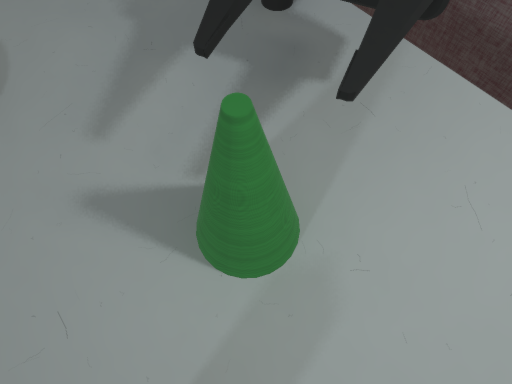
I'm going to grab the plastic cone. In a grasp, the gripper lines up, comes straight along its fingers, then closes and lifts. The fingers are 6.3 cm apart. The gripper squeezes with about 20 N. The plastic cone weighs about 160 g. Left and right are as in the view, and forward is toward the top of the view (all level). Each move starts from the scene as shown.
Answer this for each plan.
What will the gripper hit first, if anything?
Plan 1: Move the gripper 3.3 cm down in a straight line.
Nothing
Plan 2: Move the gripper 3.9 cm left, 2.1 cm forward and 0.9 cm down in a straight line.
Nothing
